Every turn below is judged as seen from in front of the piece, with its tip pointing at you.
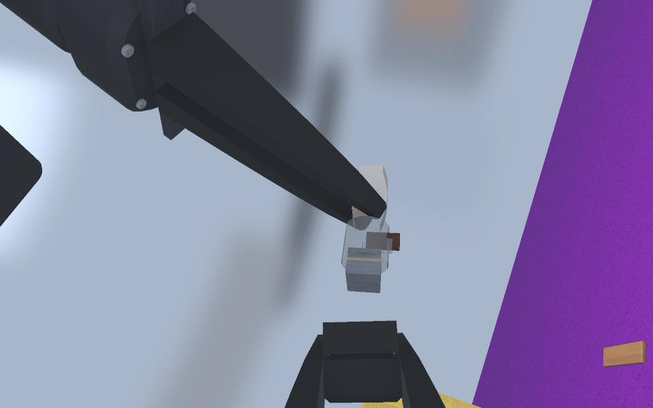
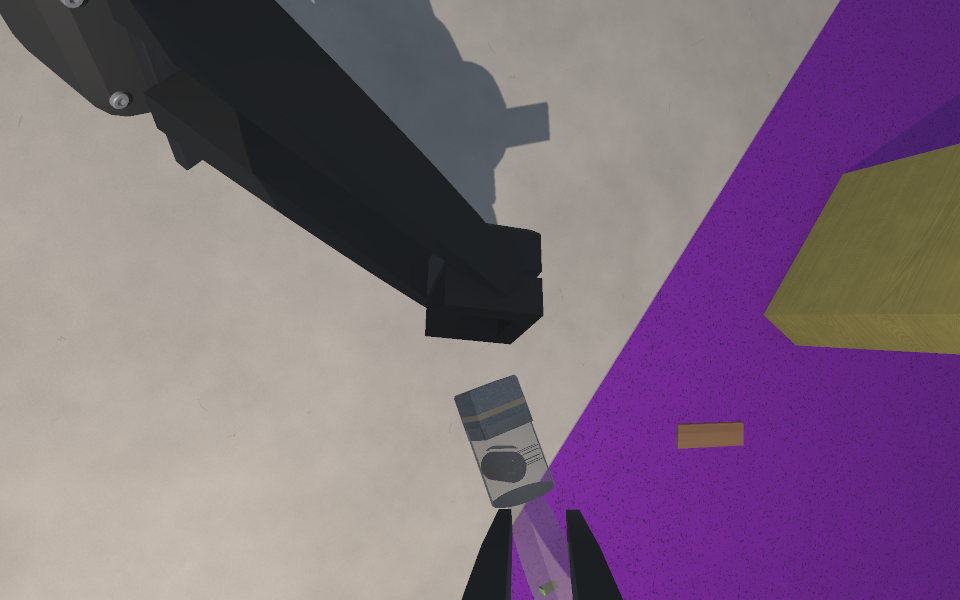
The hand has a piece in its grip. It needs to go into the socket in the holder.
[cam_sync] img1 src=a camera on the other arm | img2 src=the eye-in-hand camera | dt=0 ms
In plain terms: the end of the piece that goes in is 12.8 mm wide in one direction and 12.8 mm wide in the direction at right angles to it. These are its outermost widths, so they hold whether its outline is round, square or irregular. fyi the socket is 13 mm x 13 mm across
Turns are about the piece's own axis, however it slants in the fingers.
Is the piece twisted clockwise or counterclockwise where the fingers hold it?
Counterclockwise
